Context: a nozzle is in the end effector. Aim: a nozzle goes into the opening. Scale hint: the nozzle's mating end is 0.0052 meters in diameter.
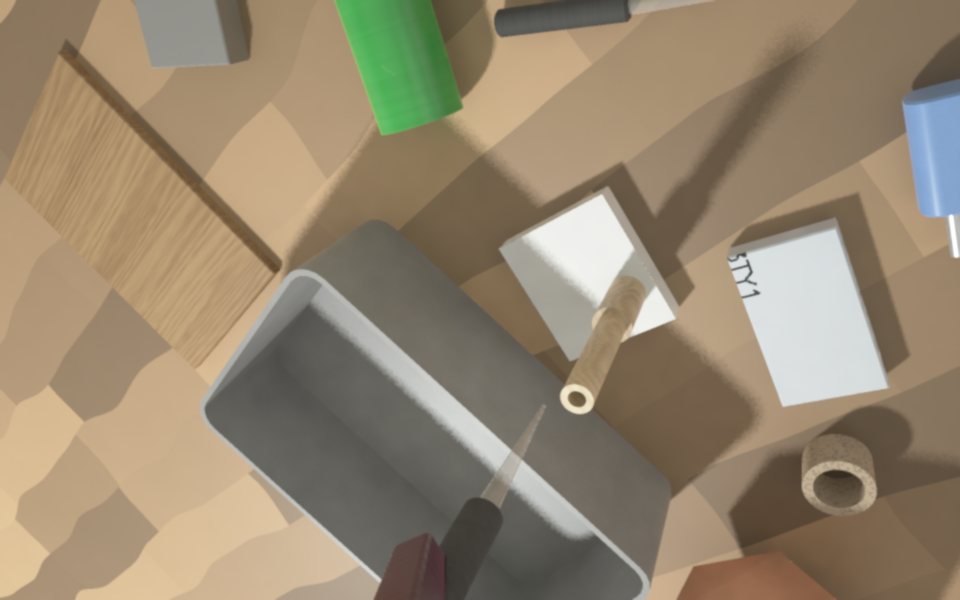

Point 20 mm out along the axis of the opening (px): (557, 439)
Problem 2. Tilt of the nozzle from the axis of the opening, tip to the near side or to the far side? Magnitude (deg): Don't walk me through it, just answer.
Far side, 3°
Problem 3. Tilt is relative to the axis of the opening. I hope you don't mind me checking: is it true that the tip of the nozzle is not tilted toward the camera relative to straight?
Yes
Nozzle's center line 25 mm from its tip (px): (515, 457)
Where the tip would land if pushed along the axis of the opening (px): (559, 377)
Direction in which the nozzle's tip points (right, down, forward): [0.35, -0.38, 0.86]
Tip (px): (543, 406)
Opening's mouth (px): (576, 399)
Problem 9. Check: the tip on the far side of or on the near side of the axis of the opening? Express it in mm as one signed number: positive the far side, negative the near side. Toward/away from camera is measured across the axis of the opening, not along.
-4.1
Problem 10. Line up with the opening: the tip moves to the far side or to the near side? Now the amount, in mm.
Far side, 4.1 mm
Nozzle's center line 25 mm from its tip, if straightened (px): (514, 461)
